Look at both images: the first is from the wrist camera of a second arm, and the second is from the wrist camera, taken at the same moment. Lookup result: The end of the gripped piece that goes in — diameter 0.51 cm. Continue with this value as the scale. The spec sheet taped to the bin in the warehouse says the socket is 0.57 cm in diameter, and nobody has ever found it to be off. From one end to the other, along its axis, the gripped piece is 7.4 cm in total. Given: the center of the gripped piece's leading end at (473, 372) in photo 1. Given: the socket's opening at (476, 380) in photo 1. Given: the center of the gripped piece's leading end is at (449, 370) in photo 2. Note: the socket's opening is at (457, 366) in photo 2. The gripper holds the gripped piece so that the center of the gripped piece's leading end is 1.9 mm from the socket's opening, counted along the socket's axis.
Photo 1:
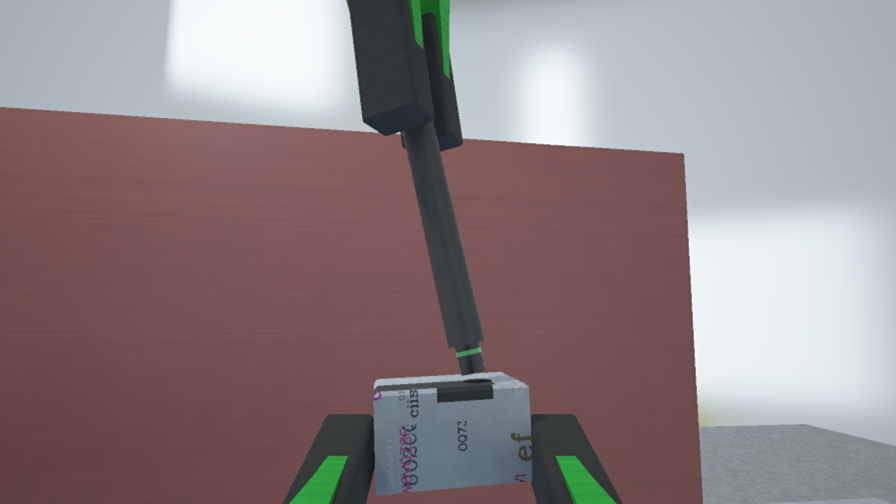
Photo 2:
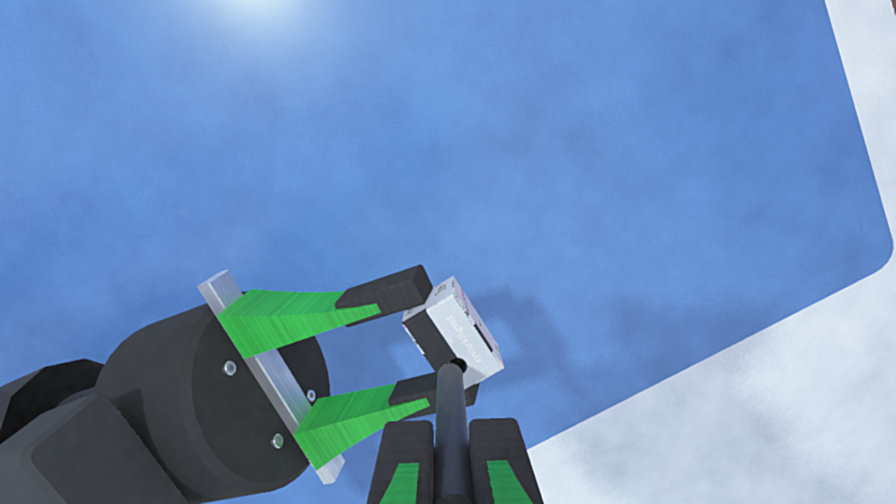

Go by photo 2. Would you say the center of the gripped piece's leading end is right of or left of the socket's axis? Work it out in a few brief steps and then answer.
Tip at (449, 370), socket at (457, 366)
Gap along the axis ≈ 1.9 mm
Pushed straight in, it lands at (449, 367)
Its miss has a component of 7.6 px left
Scale that way ≈ 3.18 px/mm
Offset = 7.6 / 3.18 = 2.4 mm
=> Left

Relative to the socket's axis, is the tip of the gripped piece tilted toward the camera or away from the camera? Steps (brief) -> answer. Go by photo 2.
Tip at (449, 370)
50 mm back along its center line: (451, 444)
If it were straight, that would be at (456, 484)
The difference has a component of 38.2 px toward the camera
At about 4.1 px/mm, that's 38.2 / 4.1 = 9.3 mm
Its back end leans asin(9.3 / 50) = 11° that way, so its tip points away from the camera
=> Away
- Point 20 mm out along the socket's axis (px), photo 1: (472, 283)
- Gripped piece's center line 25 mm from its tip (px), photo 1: (446, 253)
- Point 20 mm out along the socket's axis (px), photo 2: (460, 401)
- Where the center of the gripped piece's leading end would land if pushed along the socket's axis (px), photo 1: (473, 382)

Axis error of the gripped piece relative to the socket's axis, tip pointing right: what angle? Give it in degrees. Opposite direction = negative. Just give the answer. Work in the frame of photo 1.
10

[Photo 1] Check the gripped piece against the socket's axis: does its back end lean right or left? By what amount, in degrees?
10° left
